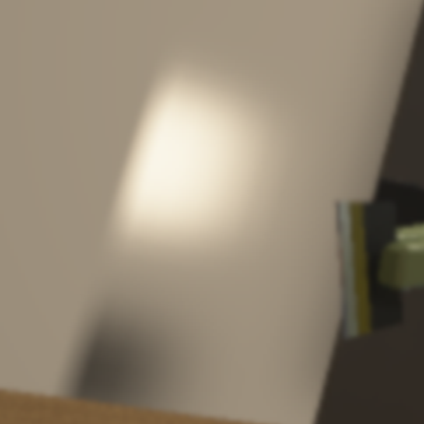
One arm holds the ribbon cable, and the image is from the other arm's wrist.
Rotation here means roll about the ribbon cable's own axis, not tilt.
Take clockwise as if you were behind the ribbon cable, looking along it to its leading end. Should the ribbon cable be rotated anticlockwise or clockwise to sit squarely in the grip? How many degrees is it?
Anticlockwise, 17°
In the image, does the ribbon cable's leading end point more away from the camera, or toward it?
Toward
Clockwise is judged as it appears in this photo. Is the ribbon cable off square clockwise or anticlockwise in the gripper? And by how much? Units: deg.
Anticlockwise, 17°
